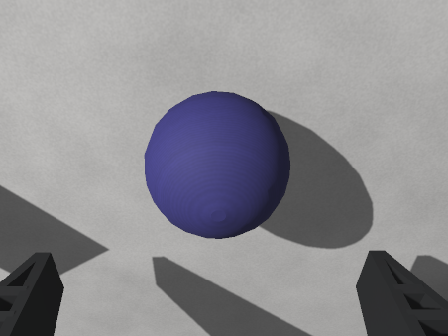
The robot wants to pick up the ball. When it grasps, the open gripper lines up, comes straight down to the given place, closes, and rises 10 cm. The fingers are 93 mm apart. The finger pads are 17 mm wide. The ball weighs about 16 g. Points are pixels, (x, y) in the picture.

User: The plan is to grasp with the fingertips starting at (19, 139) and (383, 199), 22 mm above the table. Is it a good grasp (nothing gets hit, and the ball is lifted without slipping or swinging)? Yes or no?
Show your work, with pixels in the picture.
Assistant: Way in: clear.
The fingers overlap it by 15 mm from their tips.
Width at the pads: 35 mm
Once gripped, the pads press on it about 10° from head-on.
Weight: about 16 g
Center of mass: (216, 166), 1 mm horizontally from the middle of where it's gripped
The pads can hold that.
Answer: Yes
